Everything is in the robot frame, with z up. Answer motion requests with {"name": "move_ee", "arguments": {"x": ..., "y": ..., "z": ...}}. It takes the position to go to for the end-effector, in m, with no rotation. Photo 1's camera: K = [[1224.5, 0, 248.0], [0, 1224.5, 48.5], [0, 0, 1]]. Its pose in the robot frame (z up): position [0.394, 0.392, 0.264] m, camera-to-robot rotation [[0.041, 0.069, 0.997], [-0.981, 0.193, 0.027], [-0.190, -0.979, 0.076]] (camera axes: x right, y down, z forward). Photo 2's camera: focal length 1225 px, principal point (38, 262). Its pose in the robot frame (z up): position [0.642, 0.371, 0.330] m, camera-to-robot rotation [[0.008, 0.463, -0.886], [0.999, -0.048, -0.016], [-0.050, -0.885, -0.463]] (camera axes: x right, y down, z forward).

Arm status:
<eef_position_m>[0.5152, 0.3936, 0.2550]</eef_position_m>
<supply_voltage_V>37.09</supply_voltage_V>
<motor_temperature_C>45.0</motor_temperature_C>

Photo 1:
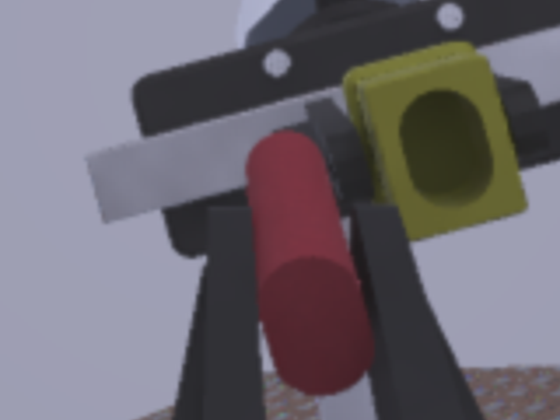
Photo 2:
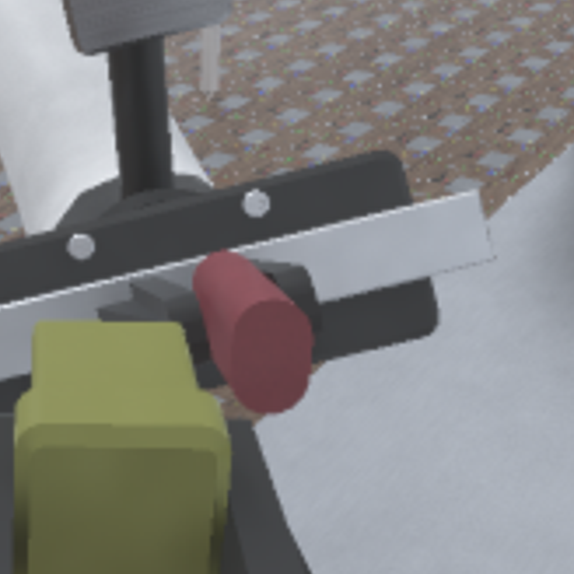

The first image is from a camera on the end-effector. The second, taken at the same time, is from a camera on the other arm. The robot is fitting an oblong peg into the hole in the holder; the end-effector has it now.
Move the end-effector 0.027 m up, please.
{"name": "move_ee", "arguments": {"x": 0.5152, "y": 0.3936, "z": 0.2820}}
